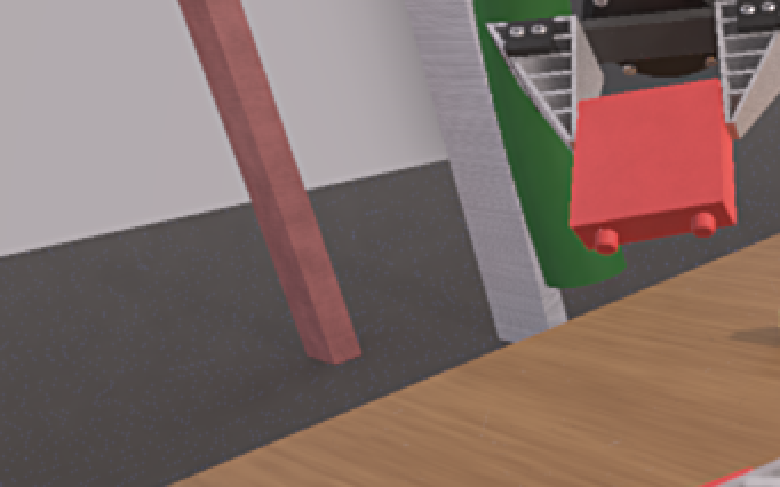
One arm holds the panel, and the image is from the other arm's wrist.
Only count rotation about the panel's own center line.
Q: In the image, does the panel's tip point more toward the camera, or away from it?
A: Toward
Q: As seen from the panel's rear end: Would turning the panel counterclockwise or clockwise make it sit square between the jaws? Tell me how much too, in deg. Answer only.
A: Counterclockwise, 3.8°
